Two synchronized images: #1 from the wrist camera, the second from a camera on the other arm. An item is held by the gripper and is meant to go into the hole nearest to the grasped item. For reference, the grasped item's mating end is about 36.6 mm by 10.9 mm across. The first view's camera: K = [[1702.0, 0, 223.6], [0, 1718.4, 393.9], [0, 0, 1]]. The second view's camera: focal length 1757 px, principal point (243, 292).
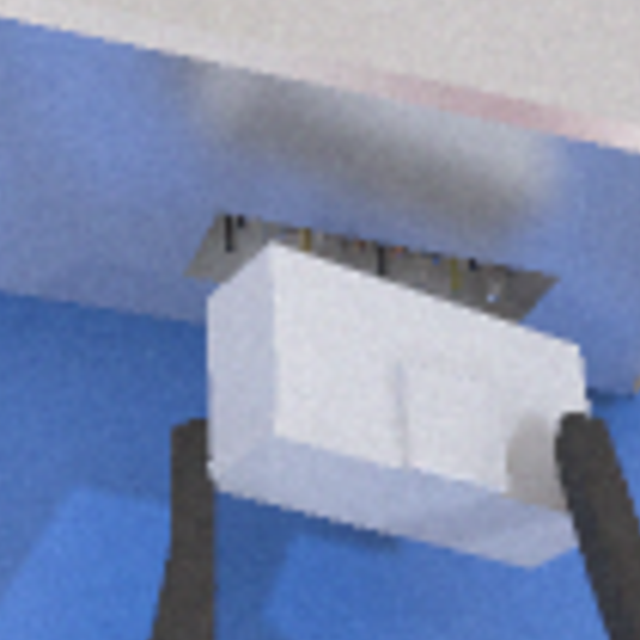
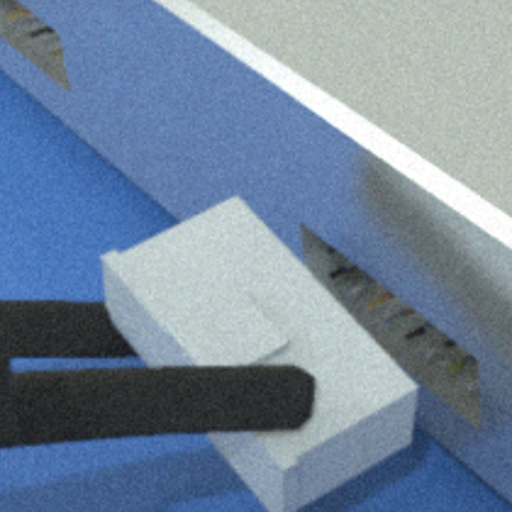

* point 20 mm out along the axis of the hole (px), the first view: (386, 449)
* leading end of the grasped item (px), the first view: (398, 320)

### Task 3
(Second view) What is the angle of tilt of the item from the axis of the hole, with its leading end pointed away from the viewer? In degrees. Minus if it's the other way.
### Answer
-0.6
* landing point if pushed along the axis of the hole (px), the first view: (391, 244)

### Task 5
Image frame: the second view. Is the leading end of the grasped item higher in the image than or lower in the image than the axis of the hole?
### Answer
higher

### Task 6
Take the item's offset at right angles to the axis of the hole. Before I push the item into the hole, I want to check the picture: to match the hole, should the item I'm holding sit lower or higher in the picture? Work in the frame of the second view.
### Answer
lower
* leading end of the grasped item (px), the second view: (323, 314)
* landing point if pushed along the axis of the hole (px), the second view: (382, 285)

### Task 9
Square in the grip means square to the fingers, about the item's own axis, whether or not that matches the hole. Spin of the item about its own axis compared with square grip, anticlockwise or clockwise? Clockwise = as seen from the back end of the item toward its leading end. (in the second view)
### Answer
clockwise
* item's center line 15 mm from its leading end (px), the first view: (409, 461)
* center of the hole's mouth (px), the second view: (386, 321)
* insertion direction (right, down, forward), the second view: [0.83, -0.40, 0.37]
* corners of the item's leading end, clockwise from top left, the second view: (238, 194), (419, 386), (412, 441), (238, 252)
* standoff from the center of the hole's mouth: 9 mm

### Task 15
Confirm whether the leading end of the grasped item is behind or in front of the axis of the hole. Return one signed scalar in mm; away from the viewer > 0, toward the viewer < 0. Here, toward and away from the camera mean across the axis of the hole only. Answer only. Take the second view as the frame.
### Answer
-4

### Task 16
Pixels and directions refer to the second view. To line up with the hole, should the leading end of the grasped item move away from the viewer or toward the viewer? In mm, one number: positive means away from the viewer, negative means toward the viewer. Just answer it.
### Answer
4

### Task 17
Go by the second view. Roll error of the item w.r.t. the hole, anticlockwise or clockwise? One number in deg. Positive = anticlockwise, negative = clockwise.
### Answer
-13.5

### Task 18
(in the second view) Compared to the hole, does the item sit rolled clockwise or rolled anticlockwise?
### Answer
clockwise
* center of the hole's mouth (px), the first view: (372, 276)
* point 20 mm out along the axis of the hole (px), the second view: (254, 389)

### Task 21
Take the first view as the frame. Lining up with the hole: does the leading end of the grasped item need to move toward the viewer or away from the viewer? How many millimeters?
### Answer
away, 5 mm

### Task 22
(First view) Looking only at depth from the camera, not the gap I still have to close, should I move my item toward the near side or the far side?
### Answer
Toward the far side.
